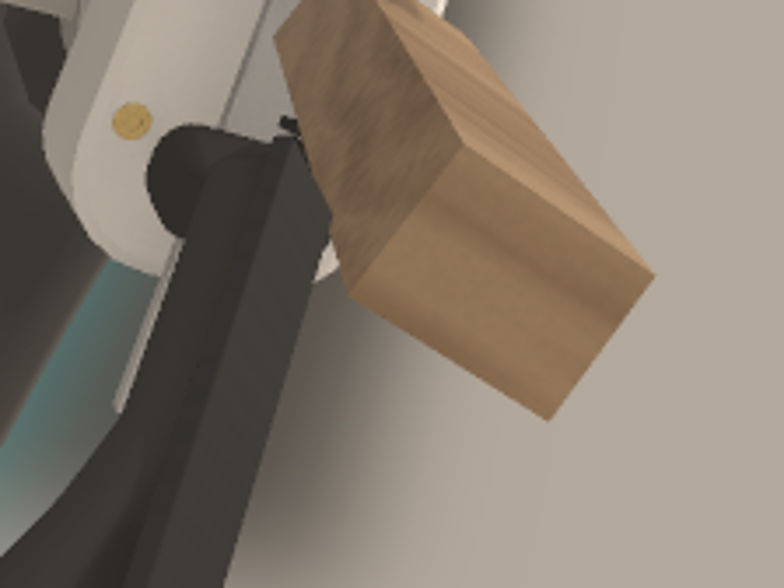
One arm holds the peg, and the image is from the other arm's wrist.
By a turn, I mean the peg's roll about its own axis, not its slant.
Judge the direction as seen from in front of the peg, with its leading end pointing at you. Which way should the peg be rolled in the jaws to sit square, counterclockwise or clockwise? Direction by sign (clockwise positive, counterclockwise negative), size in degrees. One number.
-17.1

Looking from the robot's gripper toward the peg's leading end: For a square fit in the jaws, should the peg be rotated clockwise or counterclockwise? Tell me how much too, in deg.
Clockwise, 17.1°
